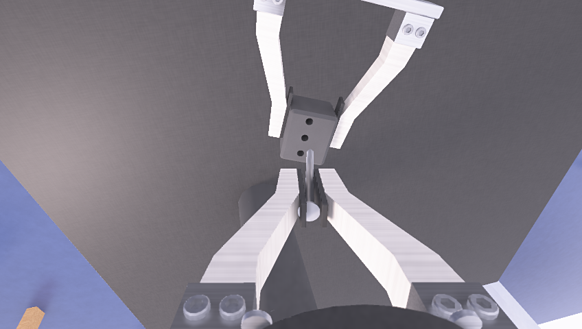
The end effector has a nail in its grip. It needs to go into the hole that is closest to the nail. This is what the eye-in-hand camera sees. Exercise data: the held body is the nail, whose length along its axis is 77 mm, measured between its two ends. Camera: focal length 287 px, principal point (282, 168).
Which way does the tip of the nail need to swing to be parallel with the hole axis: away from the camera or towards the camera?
Towards
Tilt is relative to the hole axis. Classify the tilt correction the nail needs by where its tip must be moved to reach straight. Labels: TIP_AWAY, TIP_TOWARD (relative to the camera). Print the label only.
TIP_TOWARD
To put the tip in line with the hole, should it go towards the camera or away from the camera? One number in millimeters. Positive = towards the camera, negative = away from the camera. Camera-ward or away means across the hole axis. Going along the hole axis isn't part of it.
2
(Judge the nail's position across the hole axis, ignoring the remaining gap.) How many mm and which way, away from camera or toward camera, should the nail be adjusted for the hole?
2 mm toward the camera.
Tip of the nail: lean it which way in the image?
Left
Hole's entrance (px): (304, 138)
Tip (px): (310, 149)
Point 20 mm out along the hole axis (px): (306, 152)
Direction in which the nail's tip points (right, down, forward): [0.10, -0.41, 0.91]
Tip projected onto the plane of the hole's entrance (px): (308, 139)
